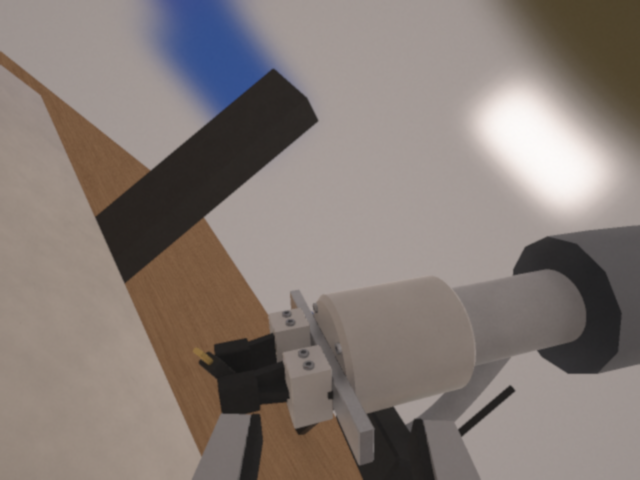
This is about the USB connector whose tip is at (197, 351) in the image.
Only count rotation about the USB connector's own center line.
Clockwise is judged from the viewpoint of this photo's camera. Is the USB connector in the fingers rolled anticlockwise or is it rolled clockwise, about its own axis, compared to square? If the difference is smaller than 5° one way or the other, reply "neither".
Anticlockwise
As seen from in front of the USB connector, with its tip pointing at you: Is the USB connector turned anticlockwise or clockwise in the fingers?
Anticlockwise
